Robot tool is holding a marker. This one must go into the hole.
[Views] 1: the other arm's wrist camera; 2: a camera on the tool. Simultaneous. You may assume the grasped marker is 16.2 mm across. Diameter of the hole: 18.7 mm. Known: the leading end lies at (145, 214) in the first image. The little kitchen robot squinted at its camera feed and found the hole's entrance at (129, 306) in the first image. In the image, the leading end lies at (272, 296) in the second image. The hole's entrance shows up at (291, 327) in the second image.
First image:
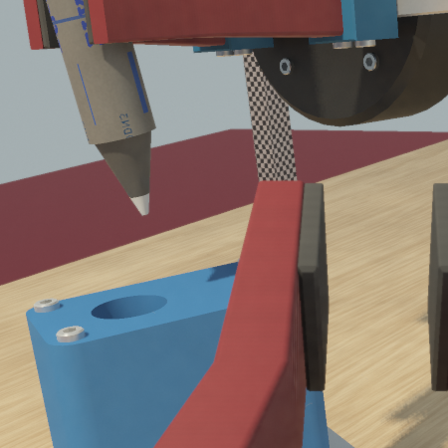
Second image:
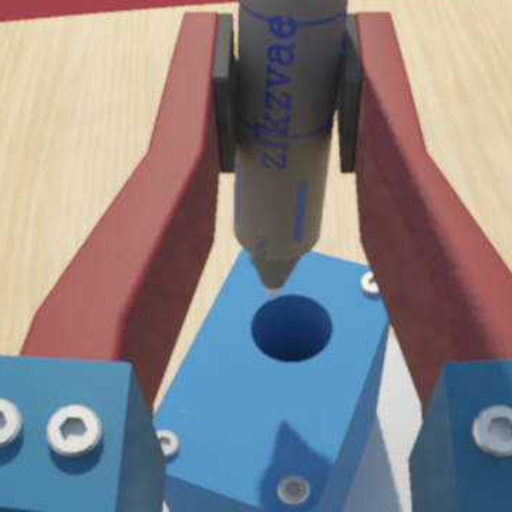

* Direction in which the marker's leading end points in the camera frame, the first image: [0.20, 0.93, 0.30]
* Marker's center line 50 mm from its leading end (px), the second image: (286, 92)
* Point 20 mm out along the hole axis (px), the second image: (289, 276)
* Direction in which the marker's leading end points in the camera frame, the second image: [-0.06, 0.80, 0.59]
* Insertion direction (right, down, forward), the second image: [0.02, 0.75, 0.66]
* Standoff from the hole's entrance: 22 mm
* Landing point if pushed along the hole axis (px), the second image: (275, 352)
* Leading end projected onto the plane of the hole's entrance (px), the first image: (159, 301)
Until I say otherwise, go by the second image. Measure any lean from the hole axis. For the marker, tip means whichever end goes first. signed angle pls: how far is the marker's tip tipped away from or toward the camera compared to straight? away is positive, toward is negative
-5°
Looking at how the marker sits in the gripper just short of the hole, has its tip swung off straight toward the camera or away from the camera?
Its tip has swung 5° toward the camera.
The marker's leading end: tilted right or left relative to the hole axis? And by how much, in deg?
Left, 5°
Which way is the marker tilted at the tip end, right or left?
Left
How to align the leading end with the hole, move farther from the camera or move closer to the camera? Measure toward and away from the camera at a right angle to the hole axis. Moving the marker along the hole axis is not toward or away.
Farther
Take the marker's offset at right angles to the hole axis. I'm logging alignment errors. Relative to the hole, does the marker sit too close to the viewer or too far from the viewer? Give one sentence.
It sits too close to the viewer.
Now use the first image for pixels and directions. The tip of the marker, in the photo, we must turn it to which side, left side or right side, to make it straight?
left
